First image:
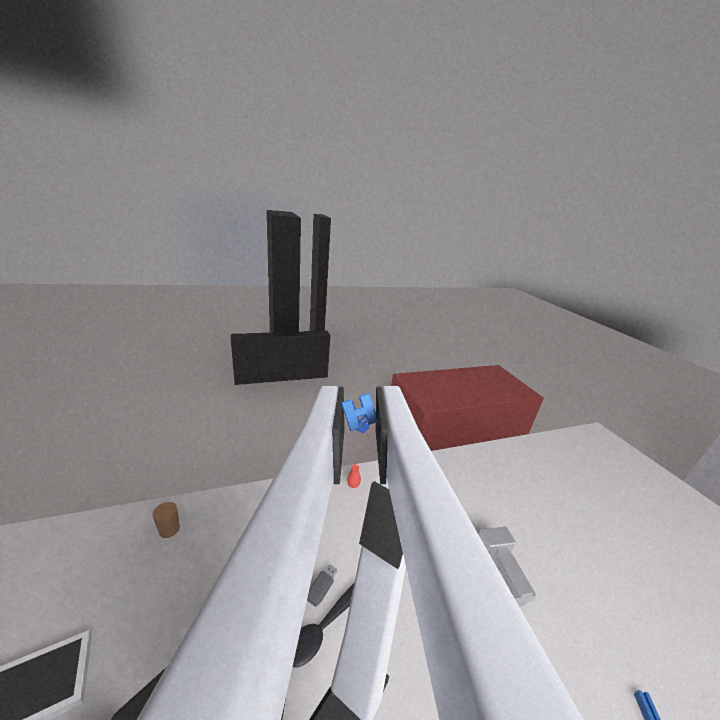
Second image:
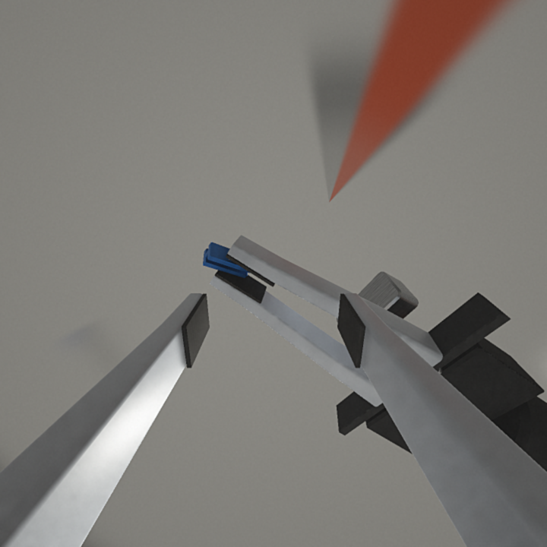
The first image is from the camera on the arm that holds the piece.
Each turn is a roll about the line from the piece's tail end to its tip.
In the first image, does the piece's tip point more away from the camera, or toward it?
Away
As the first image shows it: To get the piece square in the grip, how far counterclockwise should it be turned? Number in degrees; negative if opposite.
-19
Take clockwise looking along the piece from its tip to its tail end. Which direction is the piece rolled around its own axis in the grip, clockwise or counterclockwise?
Clockwise
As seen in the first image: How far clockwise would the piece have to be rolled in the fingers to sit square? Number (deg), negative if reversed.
19
